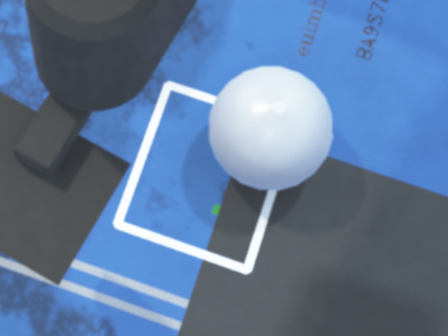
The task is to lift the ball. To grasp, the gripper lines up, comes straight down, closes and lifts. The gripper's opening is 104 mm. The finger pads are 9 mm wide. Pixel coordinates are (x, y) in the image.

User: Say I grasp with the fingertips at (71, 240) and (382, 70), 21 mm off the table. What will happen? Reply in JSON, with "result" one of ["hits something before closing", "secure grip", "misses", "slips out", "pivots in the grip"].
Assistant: {"result": "secure grip"}
